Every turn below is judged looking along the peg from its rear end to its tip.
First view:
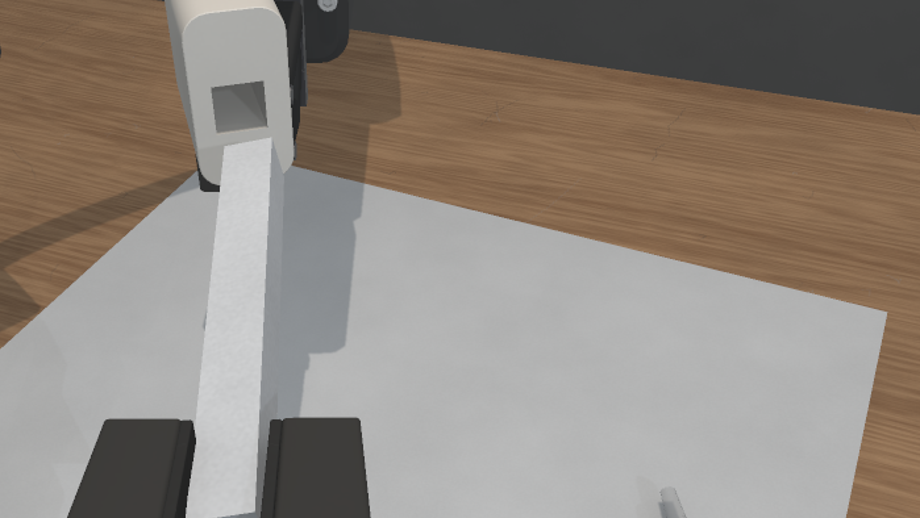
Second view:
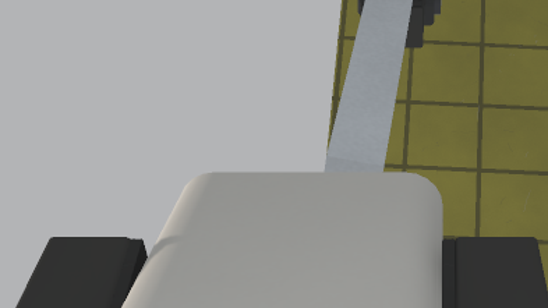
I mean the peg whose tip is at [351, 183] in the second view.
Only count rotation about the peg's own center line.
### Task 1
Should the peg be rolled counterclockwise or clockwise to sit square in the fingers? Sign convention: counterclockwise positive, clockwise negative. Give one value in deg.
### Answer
-10.2
